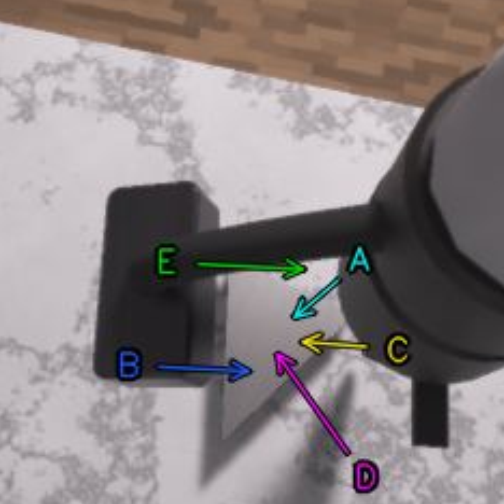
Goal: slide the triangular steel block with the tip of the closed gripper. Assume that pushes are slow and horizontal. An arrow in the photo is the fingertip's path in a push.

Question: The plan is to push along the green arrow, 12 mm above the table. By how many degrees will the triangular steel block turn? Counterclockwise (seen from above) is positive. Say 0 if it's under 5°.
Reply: -44
